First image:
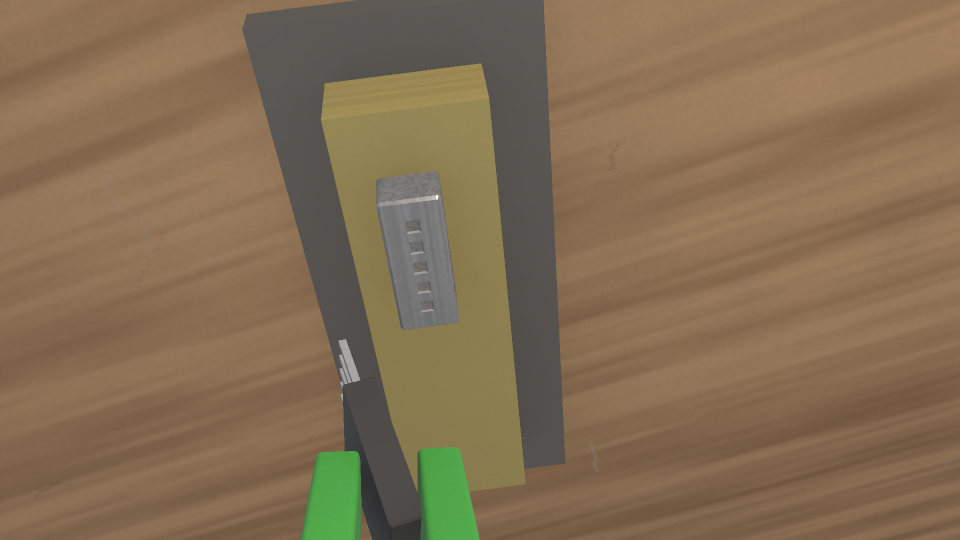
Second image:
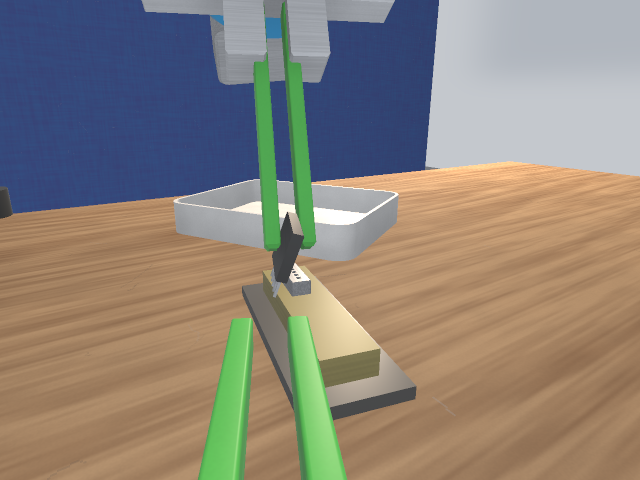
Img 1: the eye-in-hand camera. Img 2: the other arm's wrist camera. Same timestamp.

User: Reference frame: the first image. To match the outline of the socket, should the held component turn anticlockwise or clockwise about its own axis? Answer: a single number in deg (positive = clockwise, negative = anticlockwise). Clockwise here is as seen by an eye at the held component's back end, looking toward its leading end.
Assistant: -8

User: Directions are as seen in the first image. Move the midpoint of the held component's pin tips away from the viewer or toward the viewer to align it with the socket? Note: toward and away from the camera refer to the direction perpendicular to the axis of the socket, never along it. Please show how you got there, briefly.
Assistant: The first image: leading end at (343, 369), socket at (420, 268)
The second image: leading end at (272, 285), socket at (293, 272)
Let g be the gap along the axis, d the offset away from the first image's camera, and s the offset to the right in the first image
s ≈ -10.9 mm
In the first image it looks 14.2 mm out along the axis: 0.62 g + 0.78 d + 0.06 s = 14.2
In the second image it looks -5.4 mm out along the axis: 0.93 g - 0.37 d + 0.05 s = -5.4
Solving: g = 1.8 mm, d = 17.6 mm
=> Toward

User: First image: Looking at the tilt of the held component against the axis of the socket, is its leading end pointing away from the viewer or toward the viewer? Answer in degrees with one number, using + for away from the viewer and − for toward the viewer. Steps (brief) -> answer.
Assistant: If it were straight, the held component would be seen about 45° from end-on
It's seen about 57° from end-on
Its back end leans 57 - 45 = 12° away from the viewer, so its leading end points toward the viewer
=> -12

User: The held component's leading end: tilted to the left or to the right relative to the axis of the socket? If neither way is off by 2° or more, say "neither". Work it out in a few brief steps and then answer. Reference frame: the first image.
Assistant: Leading end at (343, 369)
20 mm back along its center line: (383, 489)
If it were straight, that would be at (338, 479)
The difference has a component of 44.7 px to the right
At about 7.7 px/mm, that's 44.7 / 7.7 = 5.8 mm
Its back end leans asin(5.8 / 20) = 17° that way, so its leading end points to the left
=> Left
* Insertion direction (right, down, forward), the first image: [-0.09, -0.62, 0.78]
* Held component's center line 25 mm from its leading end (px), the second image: (292, 232)
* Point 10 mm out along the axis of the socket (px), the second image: (293, 250)
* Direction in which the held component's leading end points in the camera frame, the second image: [-0.33, 0.85, 0.40]
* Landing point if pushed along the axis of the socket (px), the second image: (273, 289)
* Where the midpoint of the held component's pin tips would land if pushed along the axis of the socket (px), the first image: (343, 361)
